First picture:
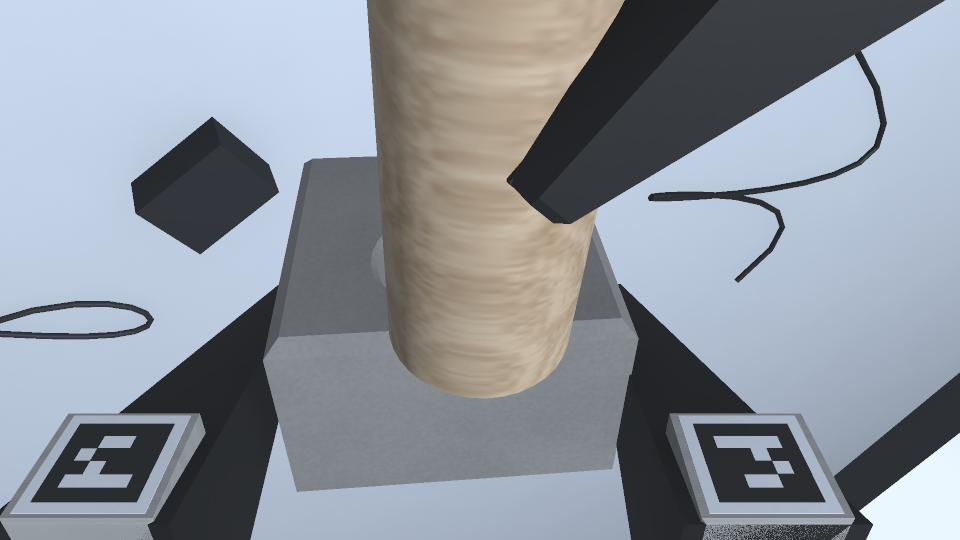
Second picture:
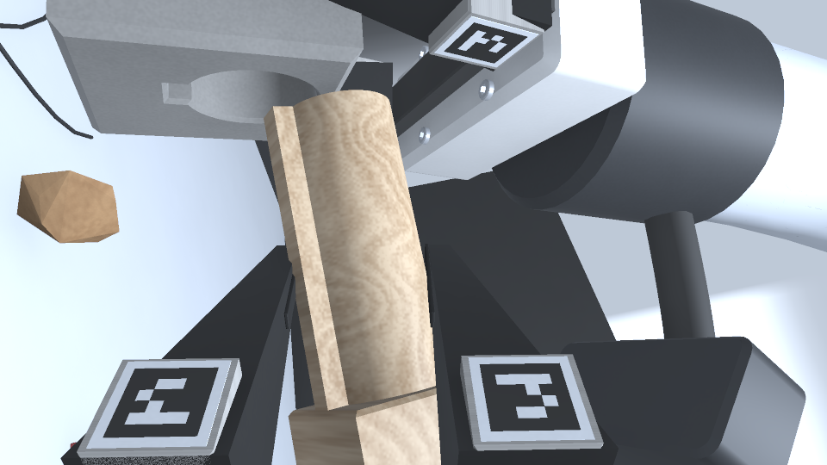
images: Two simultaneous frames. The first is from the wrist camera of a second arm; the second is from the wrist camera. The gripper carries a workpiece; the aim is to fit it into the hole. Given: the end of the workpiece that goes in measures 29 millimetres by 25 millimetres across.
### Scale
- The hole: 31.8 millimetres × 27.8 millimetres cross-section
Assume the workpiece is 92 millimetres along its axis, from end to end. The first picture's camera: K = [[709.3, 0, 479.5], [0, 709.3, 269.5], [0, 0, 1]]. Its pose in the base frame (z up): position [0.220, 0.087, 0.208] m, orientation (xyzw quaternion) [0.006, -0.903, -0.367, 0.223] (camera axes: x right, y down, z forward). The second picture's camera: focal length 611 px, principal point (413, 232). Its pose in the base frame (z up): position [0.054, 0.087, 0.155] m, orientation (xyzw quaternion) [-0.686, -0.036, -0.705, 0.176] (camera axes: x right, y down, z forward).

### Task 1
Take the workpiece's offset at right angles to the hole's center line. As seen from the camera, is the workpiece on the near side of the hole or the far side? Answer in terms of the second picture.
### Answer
far

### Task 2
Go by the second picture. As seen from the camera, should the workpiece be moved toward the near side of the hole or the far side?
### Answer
near

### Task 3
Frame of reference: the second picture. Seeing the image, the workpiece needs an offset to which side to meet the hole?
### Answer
The left

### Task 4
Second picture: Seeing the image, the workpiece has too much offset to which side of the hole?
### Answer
The right

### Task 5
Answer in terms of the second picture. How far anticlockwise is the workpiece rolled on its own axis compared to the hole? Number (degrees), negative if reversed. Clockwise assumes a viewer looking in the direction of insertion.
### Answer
-11

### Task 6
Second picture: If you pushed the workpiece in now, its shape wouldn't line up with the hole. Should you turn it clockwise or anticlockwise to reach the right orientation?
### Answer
Turn it anticlockwise.
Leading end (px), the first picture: (479, 322)
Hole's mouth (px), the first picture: (463, 256)
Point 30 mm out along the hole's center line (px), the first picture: (462, 78)
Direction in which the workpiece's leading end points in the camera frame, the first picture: [-0.05, 0.70, 0.71]
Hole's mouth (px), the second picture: (254, 99)
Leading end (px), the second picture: (337, 113)
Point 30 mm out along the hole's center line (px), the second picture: (257, 231)
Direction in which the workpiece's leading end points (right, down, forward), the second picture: [-0.21, -0.97, 0.16]
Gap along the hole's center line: 0.24 cm
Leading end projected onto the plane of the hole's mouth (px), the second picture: (336, 103)
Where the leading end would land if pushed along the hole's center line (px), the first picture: (479, 335)

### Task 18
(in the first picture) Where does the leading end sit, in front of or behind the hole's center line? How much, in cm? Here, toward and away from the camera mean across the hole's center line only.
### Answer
In front, 1.84 cm
